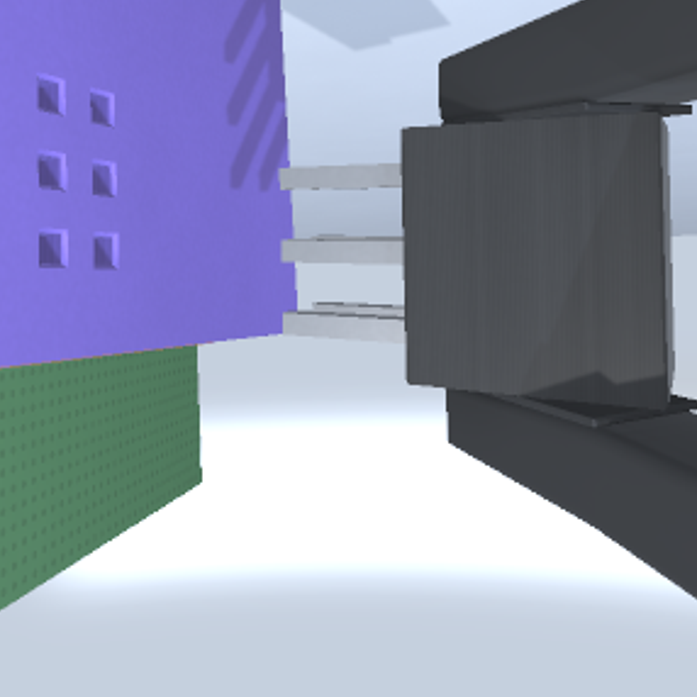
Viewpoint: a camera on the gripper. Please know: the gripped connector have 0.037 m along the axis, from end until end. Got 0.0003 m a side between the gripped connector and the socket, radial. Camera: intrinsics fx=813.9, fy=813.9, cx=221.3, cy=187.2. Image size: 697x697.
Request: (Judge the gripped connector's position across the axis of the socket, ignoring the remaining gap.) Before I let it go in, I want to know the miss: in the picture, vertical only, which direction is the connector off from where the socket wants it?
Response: Down
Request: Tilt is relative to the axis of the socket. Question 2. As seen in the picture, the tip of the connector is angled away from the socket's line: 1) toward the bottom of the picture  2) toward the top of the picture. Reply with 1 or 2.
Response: 2
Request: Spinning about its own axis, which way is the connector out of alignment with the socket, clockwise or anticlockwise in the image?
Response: It's out anticlockwise.
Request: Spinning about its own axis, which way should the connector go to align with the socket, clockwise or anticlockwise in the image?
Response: It should go clockwise.
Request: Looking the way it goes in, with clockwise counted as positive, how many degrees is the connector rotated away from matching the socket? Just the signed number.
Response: -5
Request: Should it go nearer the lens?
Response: Yes
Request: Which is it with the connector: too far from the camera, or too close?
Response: Too far from the camera, 19.1 mm.
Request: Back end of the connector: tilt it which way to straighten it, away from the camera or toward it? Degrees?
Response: Toward the camera, 2°
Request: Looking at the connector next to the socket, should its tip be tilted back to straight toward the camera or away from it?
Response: Its tip should be tilted back away from the camera.
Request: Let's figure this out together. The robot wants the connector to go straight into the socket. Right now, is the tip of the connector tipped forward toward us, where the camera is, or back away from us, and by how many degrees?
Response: Forward toward us, 2 degrees.
